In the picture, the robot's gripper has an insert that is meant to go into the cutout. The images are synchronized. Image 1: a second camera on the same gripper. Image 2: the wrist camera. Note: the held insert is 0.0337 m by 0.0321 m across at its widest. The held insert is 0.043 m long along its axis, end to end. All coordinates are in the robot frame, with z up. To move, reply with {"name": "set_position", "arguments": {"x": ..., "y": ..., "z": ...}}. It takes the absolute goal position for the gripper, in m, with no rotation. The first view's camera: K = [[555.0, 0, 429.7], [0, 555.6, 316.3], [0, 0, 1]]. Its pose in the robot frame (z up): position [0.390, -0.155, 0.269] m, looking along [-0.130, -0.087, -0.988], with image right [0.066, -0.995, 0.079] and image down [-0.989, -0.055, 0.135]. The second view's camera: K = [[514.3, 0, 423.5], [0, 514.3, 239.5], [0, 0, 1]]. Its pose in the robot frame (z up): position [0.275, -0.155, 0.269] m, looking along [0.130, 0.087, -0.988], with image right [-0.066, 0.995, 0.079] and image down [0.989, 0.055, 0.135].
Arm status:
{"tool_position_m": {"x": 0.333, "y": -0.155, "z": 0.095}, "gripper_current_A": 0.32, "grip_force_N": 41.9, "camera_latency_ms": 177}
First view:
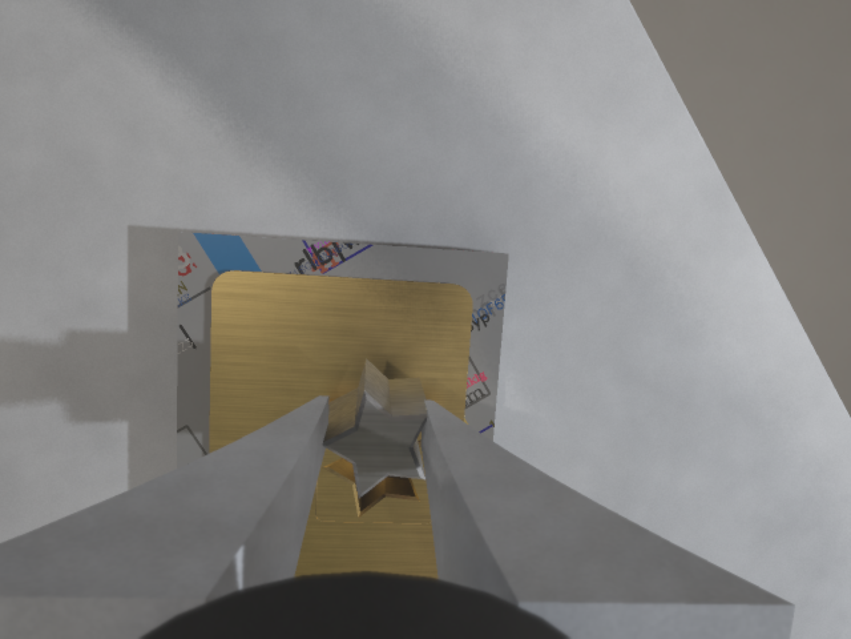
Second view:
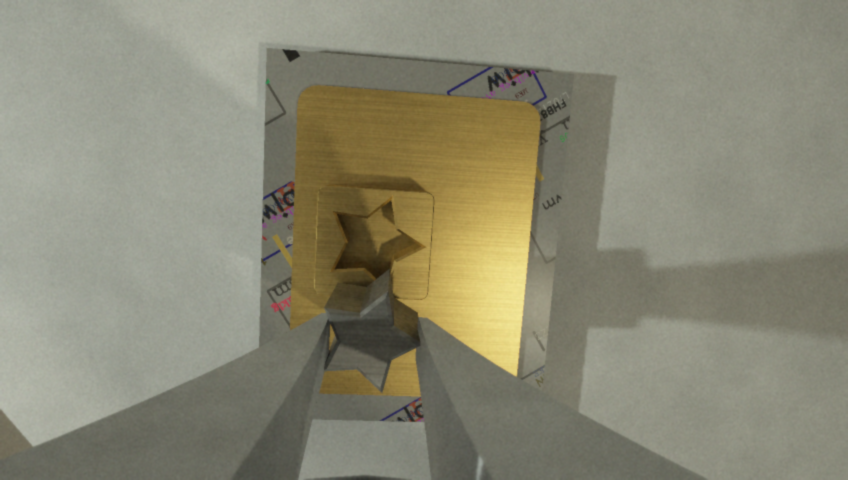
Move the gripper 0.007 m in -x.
{"name": "set_position", "arguments": {"x": 0.326, "y": -0.155, "z": 0.095}}

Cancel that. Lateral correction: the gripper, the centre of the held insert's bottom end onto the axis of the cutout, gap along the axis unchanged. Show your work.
Now at {"x": 0.333, "y": -0.155, "z": 0.095}
Move by {"x": -0.026, "y": -0.001, "z": 0.000}
x: 0.333 - 0.026 = 0.307
y: -0.155 - 0.001 = -0.156
z: 0.095 + 0.000 = 0.095
Final answer: {"name": "set_position", "arguments": {"x": 0.307, "y": -0.156, "z": 0.095}}
